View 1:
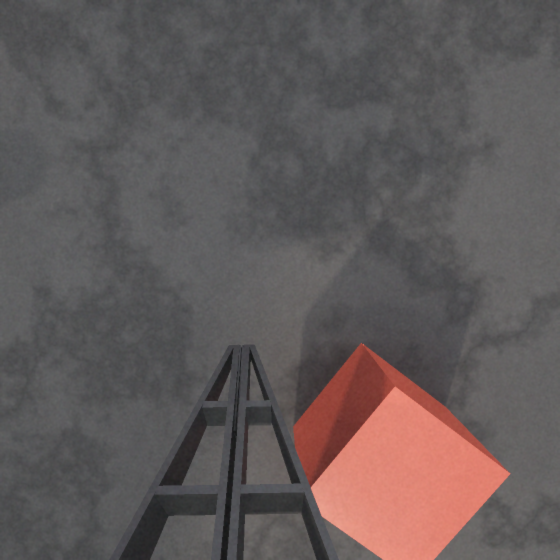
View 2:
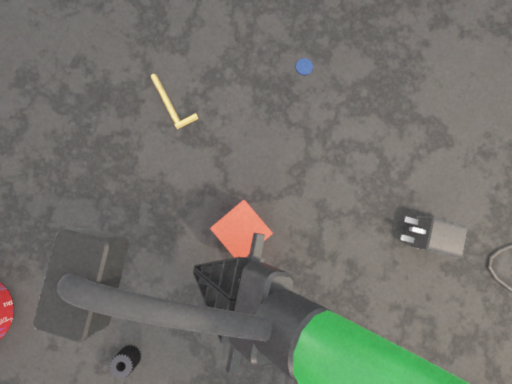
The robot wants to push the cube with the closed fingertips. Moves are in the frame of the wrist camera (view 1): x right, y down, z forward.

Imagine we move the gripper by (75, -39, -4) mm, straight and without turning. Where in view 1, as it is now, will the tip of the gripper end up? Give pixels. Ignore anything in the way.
(472, 234)

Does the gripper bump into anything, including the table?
No.

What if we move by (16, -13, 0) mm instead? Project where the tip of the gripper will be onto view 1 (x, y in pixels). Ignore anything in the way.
(289, 310)

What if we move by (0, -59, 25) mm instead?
(248, 192)

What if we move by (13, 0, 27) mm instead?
(281, 338)

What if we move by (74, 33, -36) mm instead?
(531, 512)

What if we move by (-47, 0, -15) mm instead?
(80, 359)
